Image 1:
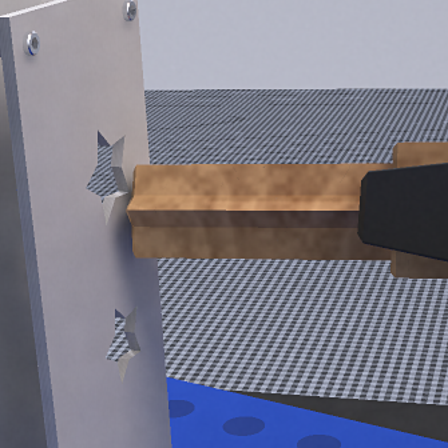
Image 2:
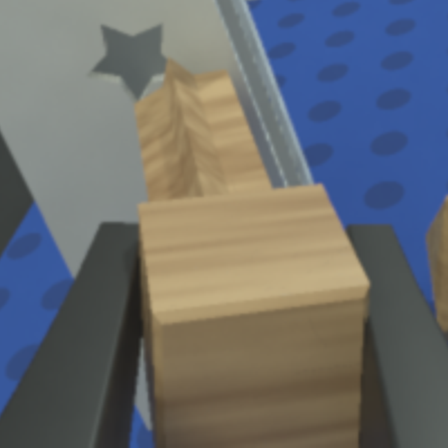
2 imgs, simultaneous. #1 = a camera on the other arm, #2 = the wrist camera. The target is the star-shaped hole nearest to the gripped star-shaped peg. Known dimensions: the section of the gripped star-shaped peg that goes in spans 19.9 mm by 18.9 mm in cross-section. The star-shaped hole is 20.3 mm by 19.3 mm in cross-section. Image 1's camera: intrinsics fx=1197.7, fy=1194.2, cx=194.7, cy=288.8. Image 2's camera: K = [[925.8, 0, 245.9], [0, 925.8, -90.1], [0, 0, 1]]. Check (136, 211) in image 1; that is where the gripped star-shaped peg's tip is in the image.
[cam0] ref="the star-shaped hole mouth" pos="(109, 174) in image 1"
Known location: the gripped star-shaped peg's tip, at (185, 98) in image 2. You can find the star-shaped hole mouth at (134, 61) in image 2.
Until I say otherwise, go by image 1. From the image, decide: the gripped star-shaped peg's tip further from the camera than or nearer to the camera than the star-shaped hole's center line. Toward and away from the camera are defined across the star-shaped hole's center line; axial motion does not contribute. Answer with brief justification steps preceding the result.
Image 1: leading end at (136, 211), star-shaped hole at (109, 174)
Image 2: leading end at (185, 98), star-shaped hole at (134, 61)
Let g be the gap along the axis, d the offset away from image 1's camera, and s the offset downward in image 1
s ≈ 7.6 mm
In image 1 it looks 6.1 mm out along the axis: 0.89 g + 0.45 d - 0.01 s = 6.1
In image 2 it looks 11.8 mm across the axis (right is positive): 0.96 d + 0.27 s = 11.8
Solving: g = 1.8 mm, d = 10.2 mm
=> Further

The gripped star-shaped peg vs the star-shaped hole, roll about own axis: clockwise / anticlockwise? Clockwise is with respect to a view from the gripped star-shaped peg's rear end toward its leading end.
Clockwise

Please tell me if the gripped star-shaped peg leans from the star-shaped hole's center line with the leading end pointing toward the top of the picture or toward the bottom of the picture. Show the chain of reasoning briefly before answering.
Leading end at (136, 211)
30 mm back along its center line: (274, 212)
If it were straight, that would be at (267, 219)
The difference has a component of 7.6 px toward the top of the picture
At about 4.79 px/mm, that's 7.6 / 4.79 = 1.6 mm
Its rear end leans asin(1.6 / 30) = 3° that way, so its leading end points toward the bottom of the picture
=> Down

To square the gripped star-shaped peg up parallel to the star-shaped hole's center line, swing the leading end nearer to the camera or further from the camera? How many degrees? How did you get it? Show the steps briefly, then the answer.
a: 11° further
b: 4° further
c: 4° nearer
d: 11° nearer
If it were straight, the gripped star-shaped peg would be seen about 65° from end-on
It's seen about 76° from end-on
Its rear end leans 76 - 65 = 11° further from the camera, so its leading end points nearer to the camera
=> a

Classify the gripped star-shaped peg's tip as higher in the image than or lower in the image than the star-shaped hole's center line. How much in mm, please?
7.6 mm lower

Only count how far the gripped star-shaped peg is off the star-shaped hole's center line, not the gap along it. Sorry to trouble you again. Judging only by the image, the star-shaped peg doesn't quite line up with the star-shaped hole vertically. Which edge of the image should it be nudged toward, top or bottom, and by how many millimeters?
Top, 7.6 mm
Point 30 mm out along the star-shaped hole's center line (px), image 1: (244, 180)
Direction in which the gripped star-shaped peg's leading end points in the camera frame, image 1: [-0.98, -0.02, 0.20]
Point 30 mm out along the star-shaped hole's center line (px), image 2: (113, 145)
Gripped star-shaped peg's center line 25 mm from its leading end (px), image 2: (202, 162)
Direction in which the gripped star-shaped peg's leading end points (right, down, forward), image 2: [-0.19, -0.27, 0.95]
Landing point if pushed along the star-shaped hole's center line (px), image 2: (185, 93)
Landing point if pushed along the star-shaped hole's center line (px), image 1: (128, 211)
